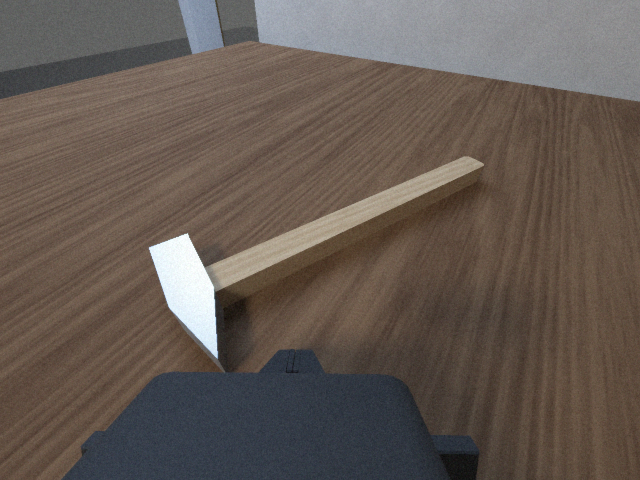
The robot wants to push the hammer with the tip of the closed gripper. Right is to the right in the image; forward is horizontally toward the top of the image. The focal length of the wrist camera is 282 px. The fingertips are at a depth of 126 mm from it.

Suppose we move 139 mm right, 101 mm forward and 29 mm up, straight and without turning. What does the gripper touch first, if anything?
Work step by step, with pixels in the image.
Path of the gripper's tip: [295, 359] to [522, 181]
Height above the table: 11 mm to 40 mm
Nothing is in the way.
Answer: Nothing
